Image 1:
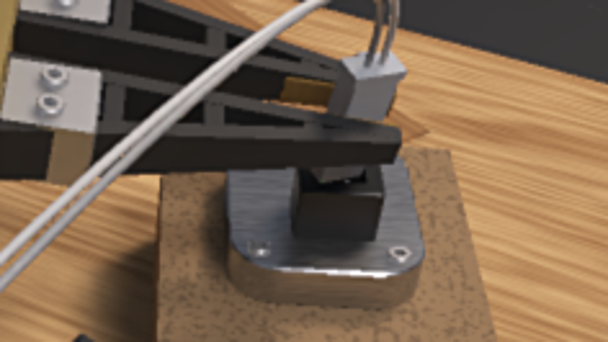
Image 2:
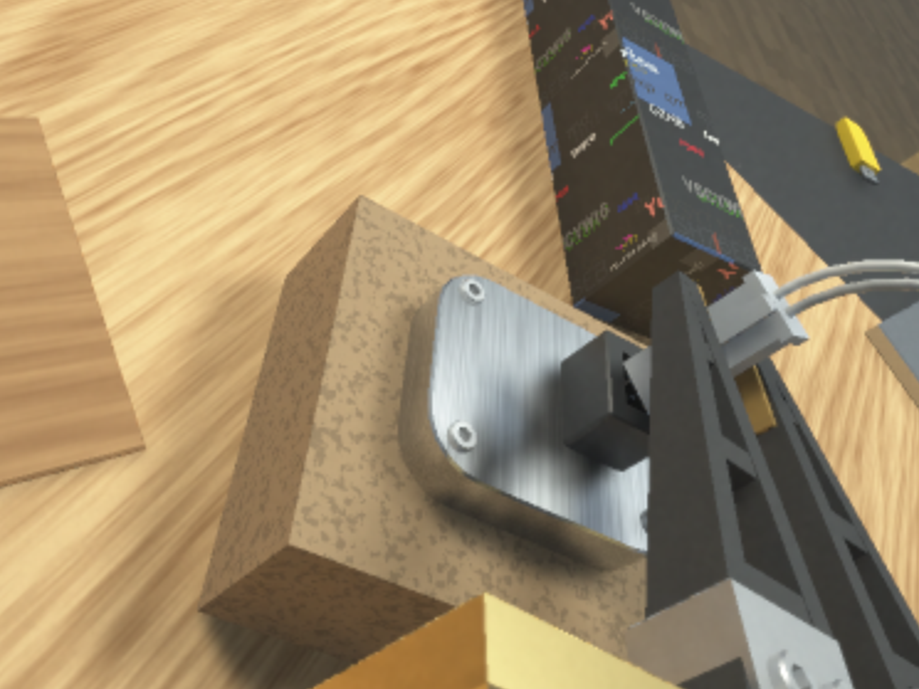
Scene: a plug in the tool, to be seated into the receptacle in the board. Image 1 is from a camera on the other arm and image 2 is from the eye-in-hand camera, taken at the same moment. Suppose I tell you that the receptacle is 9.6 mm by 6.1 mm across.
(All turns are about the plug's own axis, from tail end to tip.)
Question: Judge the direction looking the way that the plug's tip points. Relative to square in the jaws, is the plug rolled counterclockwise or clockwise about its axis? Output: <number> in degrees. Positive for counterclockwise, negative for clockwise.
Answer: 27
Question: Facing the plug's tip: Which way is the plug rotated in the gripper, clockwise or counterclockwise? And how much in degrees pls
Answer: 27° clockwise
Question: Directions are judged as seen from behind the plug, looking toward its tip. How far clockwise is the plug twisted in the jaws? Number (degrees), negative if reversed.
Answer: -27
